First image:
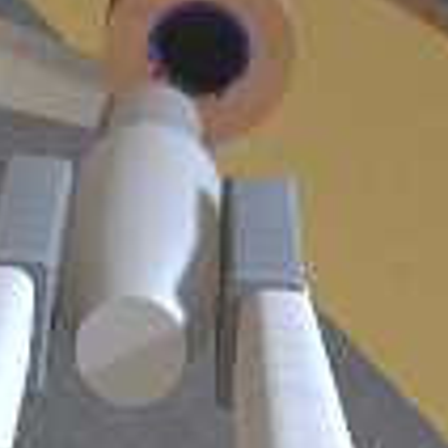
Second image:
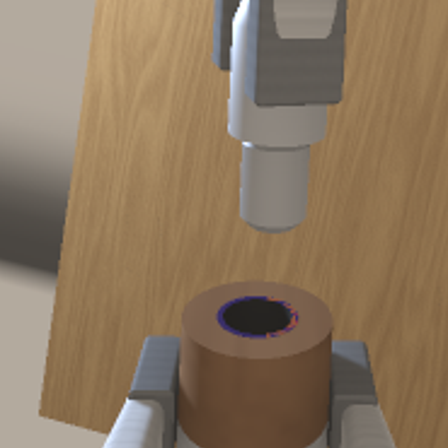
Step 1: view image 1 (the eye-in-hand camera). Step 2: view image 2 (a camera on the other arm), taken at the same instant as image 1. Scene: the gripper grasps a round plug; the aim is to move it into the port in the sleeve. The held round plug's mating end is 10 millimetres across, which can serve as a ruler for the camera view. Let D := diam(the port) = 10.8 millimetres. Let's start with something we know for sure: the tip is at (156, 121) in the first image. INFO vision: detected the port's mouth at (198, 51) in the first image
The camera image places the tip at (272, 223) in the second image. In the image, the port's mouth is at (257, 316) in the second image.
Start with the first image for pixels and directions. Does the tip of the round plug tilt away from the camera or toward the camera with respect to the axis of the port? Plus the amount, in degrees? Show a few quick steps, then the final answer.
If it were straight, the round plug would be seen about 28° from end-on
It's seen about 28° from end-on
Its back end leans 28 - 28 = 0°
Final answer: 0 degrees
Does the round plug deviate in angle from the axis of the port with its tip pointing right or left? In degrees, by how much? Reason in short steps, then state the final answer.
Tip at (156, 121)
30 mm back along its center line: (136, 296)
If it were straight, that would be at (142, 296)
The difference has a component of 5.1 px left
At about 11.34 px/mm, that's 5.1 / 11.34 = 0.4 mm
Its back end leans asin(0.4 / 30) = 1° that way, so its tip points right
Final answer: Right, 1 degree
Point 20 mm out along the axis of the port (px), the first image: (196, 139)
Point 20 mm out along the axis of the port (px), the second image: (263, 189)
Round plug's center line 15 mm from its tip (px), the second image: (277, 124)
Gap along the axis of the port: 16.5 mm
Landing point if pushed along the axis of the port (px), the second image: (267, 330)
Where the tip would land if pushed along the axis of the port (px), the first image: (161, 51)
